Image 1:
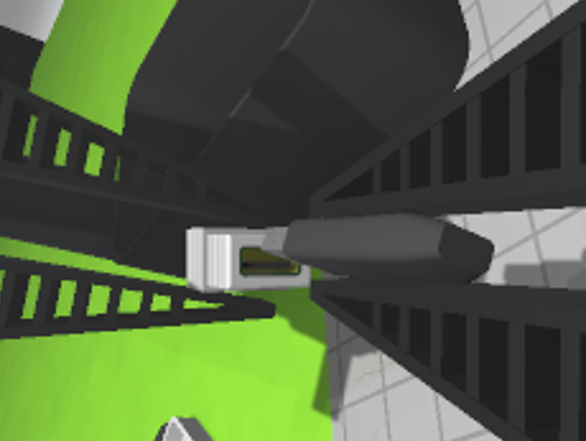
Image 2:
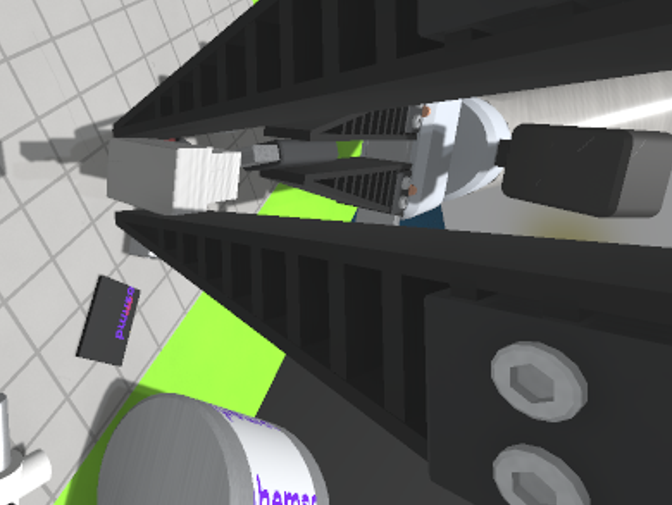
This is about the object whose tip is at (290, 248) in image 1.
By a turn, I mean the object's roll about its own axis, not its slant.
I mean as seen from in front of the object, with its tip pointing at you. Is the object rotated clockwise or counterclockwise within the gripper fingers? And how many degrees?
18° counterclockwise
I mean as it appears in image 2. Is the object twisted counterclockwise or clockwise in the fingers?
counterclockwise
